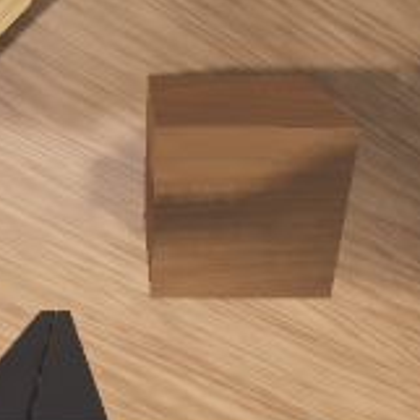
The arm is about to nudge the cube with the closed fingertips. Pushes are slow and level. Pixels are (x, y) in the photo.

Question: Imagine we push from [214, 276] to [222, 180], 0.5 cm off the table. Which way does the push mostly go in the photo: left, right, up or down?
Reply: up

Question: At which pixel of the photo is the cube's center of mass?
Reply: [233, 179]

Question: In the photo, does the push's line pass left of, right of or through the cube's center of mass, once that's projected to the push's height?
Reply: Through it

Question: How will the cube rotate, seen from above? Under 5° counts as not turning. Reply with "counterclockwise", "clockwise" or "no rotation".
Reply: no rotation
